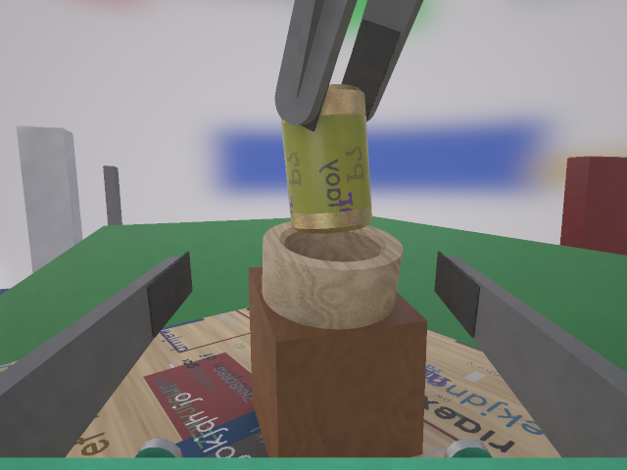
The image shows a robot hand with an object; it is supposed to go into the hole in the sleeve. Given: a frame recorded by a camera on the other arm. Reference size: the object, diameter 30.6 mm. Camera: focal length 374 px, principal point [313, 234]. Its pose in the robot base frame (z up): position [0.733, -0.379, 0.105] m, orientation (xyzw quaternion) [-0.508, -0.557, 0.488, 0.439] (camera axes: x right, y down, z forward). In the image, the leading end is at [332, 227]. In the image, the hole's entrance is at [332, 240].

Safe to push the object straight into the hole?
No. Swing the object's tail end 9° right and 10° closer to the camera, pivoting on its leading end. Move the object 0.3 cm farther from the camera. Then push it straight in.
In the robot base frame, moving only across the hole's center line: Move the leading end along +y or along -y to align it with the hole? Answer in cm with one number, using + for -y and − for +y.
-0.1
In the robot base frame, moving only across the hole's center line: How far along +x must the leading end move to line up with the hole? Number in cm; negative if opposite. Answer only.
-0.3
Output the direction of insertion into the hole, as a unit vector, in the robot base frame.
[-0.20, -0.09, -0.98]
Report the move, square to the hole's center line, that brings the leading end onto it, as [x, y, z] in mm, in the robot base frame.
[-3.0, 0.6, 0.6]
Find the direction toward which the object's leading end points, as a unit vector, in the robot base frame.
[-0.04, 0.08, -1.00]
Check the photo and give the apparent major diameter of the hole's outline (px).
97 px
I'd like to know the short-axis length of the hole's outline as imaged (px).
34 px
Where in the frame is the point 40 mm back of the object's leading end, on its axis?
[323, 118]
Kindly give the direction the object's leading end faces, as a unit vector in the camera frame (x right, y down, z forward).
[0.09, 0.98, 0.16]
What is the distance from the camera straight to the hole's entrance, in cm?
14.7 cm
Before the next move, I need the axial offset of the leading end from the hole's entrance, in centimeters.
0.6 cm
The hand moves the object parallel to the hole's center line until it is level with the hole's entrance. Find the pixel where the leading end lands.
[330, 242]
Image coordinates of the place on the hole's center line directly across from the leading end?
[334, 224]
